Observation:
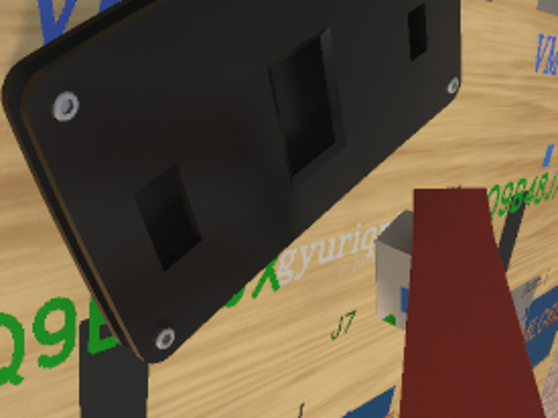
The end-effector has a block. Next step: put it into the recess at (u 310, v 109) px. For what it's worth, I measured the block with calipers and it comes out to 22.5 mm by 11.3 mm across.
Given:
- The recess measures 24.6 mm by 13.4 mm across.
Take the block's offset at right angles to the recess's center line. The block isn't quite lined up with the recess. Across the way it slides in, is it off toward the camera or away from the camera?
away
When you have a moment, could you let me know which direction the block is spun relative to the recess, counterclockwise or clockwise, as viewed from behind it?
Clockwise
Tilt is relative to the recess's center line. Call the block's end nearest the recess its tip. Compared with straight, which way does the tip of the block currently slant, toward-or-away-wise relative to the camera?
Toward the camera
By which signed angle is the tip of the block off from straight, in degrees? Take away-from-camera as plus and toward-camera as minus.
-4°
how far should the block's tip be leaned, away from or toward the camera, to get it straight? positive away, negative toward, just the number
+4°
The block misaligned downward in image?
Yes
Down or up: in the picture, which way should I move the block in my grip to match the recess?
up
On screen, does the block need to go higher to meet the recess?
Yes
